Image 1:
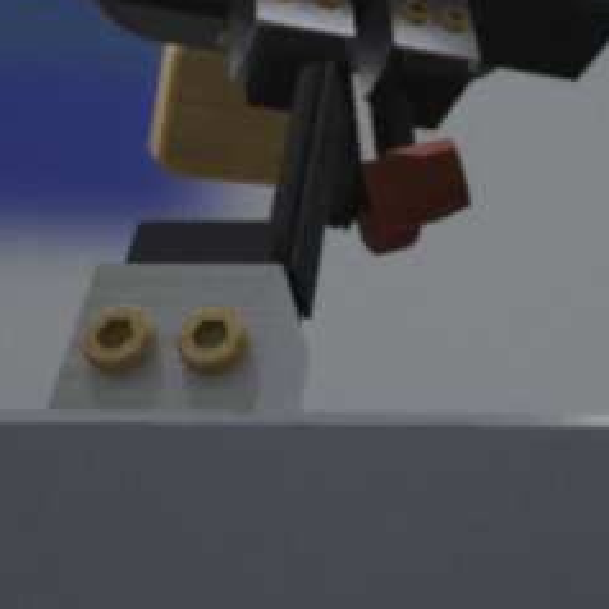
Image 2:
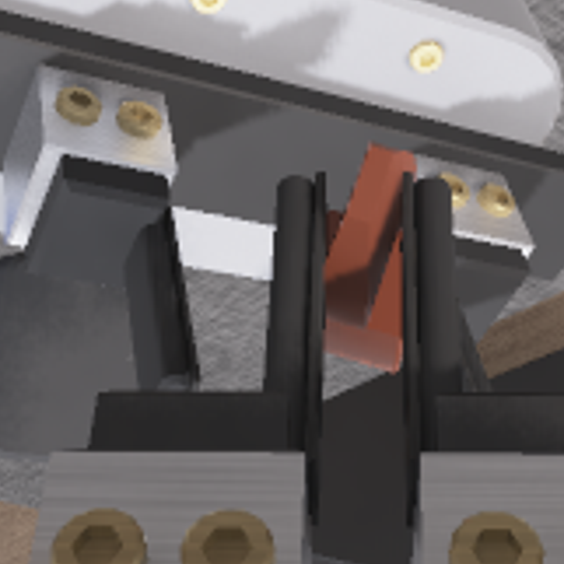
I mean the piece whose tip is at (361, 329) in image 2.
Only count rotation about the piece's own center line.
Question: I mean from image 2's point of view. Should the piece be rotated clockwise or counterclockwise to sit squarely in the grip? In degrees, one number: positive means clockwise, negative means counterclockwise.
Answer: -17

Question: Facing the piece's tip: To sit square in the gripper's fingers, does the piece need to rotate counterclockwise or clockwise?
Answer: clockwise
